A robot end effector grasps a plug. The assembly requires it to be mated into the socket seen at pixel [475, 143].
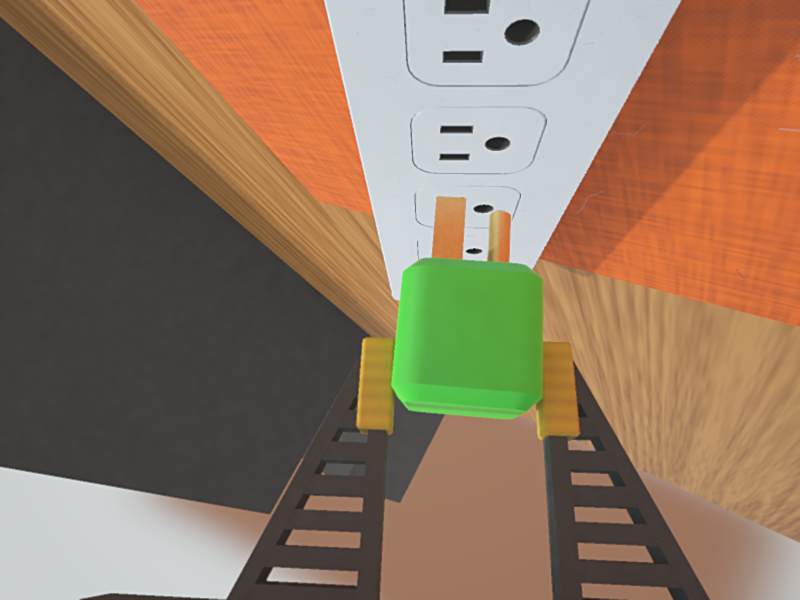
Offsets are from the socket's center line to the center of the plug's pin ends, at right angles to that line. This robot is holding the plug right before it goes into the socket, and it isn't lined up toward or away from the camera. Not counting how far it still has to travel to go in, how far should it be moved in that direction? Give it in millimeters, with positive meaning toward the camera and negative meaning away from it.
-14.9 mm
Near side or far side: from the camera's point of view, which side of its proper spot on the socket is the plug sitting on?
Near side
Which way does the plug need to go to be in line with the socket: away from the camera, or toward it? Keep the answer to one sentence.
It needs to go away from the camera.
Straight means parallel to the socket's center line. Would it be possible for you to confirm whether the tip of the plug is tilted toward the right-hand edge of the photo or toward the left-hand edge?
It is tilted toward the right-hand edge.
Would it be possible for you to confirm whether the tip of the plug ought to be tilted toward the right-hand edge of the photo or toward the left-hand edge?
It ought to be tilted toward the left-hand edge.
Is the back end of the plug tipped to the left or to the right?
left
